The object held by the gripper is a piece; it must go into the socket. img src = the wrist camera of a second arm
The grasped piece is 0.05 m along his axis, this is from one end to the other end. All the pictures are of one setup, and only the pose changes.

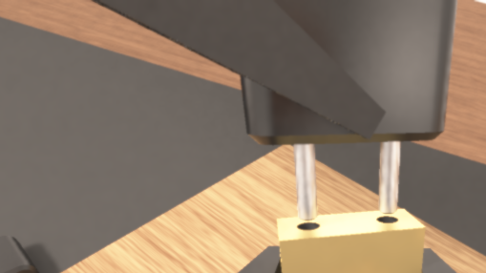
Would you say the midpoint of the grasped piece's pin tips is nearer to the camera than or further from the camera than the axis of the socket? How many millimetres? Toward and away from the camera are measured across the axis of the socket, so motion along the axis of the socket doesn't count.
0 mm

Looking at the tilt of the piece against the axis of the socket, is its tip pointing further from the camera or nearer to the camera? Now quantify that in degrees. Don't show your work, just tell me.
0.0°
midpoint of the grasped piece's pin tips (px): (348, 215)
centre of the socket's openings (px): (348, 222)

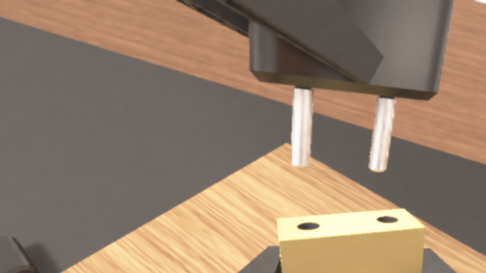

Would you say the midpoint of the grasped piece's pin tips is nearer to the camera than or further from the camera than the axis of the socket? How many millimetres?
8 mm further
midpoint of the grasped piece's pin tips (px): (340, 168)
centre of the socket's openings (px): (348, 222)

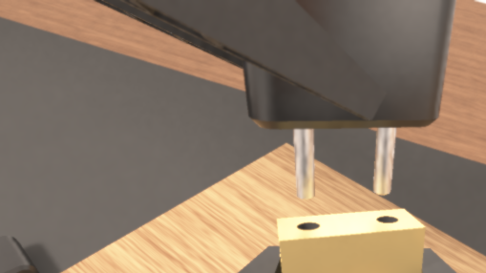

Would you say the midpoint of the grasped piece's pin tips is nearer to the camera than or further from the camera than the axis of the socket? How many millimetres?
6 mm further

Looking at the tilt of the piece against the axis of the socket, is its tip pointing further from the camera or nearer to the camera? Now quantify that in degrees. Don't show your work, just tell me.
6.5° further
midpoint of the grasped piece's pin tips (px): (344, 194)
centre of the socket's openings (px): (348, 222)

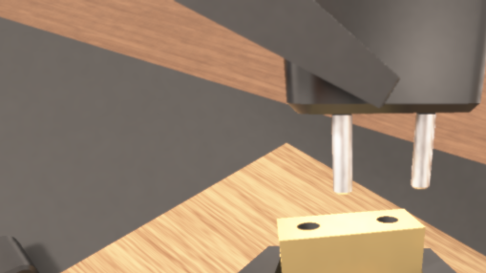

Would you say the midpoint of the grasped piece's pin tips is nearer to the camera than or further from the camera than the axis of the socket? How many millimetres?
3 mm further

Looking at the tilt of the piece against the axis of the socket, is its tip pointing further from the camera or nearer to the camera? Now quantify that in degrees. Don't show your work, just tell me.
0.0°
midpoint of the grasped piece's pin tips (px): (382, 189)
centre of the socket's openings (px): (348, 222)

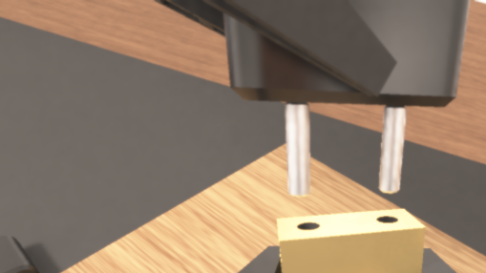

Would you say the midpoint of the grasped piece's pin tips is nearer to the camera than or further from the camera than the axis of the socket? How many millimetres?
7 mm nearer

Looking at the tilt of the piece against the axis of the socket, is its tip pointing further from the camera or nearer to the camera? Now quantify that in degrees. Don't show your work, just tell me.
0.7° nearer
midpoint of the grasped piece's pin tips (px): (345, 192)
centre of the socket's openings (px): (348, 222)

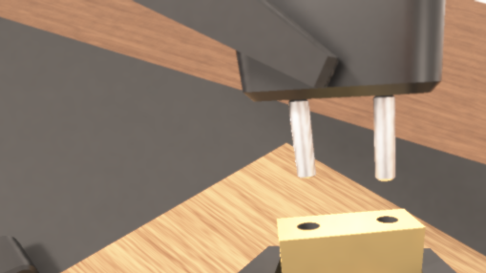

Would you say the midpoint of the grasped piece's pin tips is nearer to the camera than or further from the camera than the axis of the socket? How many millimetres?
2 mm further

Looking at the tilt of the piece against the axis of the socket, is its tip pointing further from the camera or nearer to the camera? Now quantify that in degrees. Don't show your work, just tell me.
0.6° further
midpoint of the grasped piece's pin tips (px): (344, 177)
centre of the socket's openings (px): (348, 222)

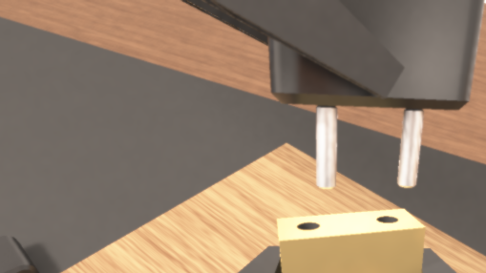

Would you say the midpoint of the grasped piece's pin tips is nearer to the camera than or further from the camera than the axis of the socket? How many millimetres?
1 mm further

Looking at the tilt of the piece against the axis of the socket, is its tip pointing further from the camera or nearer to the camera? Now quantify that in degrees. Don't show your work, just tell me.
1.0° nearer
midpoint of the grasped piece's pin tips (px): (367, 186)
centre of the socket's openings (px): (348, 222)

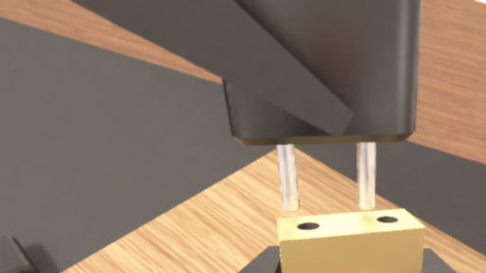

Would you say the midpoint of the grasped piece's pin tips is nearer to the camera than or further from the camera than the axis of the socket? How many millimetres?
8 mm further

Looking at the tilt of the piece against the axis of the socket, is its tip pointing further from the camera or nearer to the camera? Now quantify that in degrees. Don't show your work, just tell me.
1.8° further
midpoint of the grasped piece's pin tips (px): (329, 208)
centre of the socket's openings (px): (348, 222)
